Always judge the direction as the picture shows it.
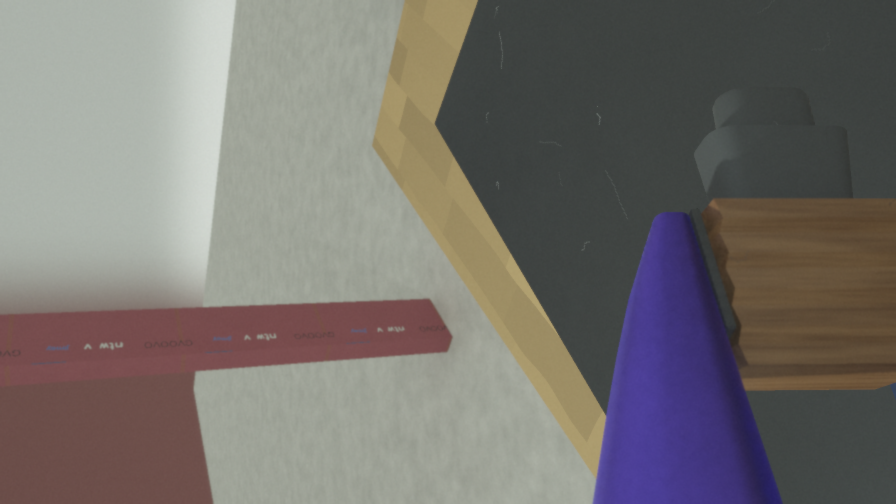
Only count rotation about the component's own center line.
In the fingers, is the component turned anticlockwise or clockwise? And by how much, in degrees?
1.8 degrees clockwise
